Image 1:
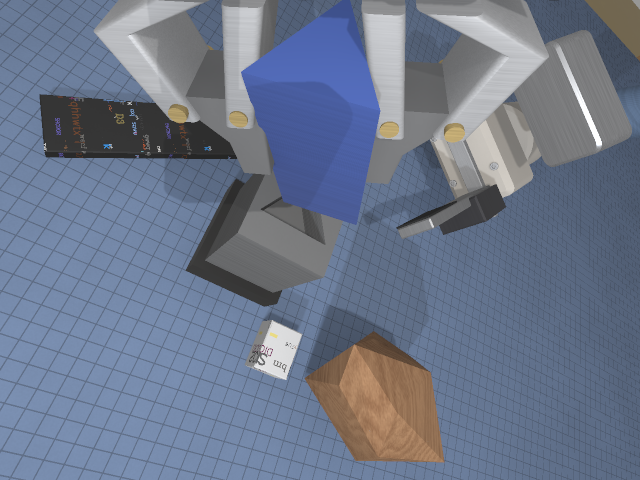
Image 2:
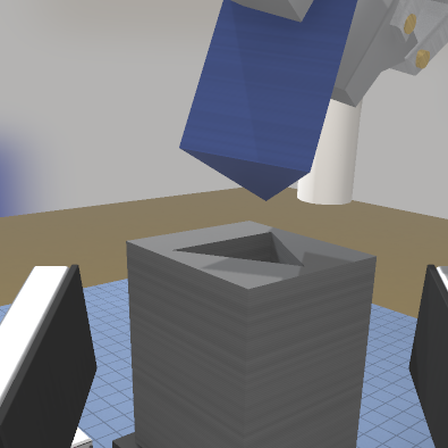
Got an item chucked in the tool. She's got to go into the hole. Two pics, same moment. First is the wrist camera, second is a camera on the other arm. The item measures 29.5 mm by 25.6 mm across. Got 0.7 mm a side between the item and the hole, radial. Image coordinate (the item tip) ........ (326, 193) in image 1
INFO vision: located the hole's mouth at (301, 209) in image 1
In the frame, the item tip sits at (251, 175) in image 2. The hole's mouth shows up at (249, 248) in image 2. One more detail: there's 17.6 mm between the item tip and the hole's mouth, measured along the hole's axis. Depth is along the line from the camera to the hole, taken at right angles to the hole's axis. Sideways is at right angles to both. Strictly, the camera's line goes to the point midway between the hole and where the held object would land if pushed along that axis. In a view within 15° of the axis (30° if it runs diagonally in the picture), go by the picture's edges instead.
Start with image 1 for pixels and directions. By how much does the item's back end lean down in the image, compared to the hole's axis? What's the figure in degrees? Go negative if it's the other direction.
-19
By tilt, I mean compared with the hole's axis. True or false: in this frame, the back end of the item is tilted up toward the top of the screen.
True
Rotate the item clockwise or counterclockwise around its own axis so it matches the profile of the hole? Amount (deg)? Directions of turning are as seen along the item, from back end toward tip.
clockwise, 1 deg
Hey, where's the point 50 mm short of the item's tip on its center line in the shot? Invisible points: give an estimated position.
(324, 119)
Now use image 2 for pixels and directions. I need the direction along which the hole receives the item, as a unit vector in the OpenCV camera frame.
[-0.03, 0.93, 0.37]
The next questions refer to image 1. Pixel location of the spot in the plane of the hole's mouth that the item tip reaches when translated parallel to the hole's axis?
(306, 207)
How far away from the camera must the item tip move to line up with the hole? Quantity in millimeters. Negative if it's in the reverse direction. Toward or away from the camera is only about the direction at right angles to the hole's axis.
-3
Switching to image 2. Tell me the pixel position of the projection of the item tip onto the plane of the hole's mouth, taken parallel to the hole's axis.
(249, 251)
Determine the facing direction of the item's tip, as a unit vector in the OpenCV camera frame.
[-0.27, 0.96, -0.10]
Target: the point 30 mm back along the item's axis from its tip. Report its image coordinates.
(286, 52)
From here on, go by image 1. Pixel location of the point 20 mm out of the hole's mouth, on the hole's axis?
(324, 193)
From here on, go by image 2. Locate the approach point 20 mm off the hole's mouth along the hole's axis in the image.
(251, 162)
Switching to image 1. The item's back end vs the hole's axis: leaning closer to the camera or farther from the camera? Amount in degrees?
closer, 24 deg
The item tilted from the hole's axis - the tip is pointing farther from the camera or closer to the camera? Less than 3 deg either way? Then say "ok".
farther
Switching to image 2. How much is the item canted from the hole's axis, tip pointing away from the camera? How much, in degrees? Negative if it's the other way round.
-27
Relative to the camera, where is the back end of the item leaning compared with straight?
Away from the camera
